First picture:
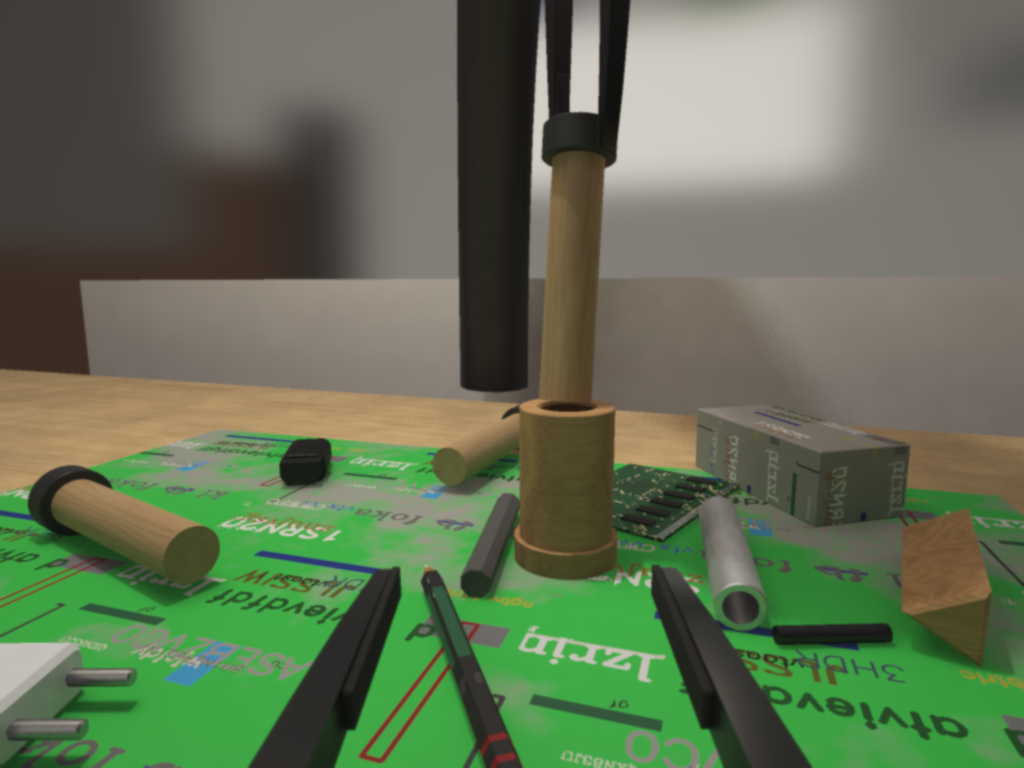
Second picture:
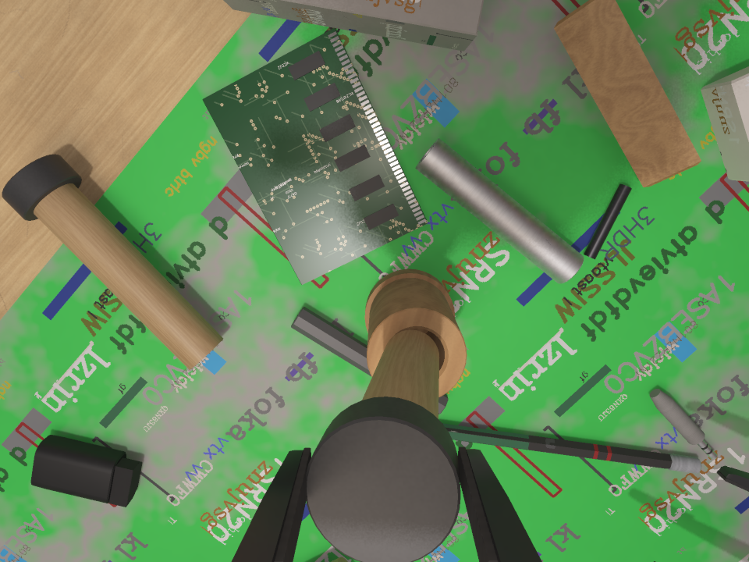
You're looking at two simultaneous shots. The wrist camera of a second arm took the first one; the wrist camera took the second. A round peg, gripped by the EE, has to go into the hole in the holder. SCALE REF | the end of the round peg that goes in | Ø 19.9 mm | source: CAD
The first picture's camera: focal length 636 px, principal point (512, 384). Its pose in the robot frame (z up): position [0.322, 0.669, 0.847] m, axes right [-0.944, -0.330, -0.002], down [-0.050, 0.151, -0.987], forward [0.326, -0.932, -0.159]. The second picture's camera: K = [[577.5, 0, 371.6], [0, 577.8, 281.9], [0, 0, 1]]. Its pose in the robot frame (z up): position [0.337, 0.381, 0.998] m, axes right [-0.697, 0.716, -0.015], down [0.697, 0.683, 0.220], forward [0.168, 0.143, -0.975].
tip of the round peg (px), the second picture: (411, 357)
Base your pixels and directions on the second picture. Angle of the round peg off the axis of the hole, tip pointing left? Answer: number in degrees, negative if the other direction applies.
-4.9
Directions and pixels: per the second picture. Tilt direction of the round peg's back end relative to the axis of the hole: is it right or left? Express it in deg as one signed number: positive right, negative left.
-4.9
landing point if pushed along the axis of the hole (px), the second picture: (411, 355)
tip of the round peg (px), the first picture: (565, 400)
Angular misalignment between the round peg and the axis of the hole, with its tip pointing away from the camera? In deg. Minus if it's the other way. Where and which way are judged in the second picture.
7.3
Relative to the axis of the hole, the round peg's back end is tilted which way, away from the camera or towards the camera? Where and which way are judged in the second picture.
towards
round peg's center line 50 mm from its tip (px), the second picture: (401, 401)
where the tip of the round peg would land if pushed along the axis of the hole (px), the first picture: (565, 405)
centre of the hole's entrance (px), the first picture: (567, 406)
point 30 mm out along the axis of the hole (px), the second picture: (422, 390)
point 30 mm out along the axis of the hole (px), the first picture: (568, 326)
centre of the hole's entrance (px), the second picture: (416, 356)
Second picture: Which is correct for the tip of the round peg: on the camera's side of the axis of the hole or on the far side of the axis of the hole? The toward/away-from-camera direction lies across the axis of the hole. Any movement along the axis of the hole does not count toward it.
camera's side
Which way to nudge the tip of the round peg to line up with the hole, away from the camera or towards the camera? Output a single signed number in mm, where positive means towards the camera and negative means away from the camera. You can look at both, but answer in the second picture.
-1
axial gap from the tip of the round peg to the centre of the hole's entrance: 2 mm
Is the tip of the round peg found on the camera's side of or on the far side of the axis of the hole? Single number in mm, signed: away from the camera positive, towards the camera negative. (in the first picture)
2
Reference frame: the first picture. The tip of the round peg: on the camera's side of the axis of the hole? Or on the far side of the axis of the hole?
far side
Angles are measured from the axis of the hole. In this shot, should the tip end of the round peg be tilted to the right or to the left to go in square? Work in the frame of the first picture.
It should be tilted to the right.
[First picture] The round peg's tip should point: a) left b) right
b
